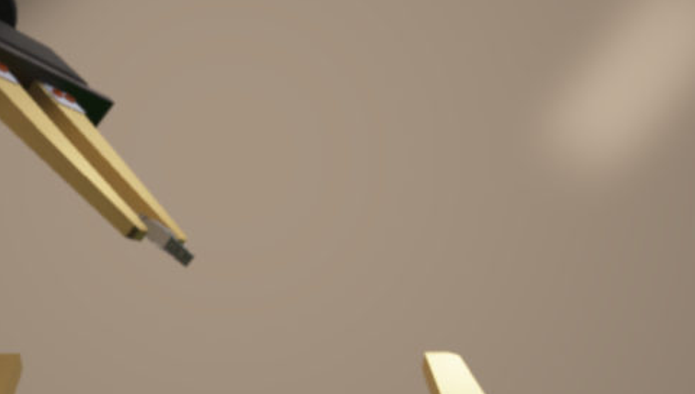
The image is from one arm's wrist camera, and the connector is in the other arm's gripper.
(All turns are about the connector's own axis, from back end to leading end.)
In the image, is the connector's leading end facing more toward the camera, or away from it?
Toward
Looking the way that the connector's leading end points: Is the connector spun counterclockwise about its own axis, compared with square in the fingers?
Yes
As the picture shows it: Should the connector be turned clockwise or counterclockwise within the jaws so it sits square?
Counterclockwise
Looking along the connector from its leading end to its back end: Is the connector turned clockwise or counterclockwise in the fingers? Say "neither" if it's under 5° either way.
Clockwise
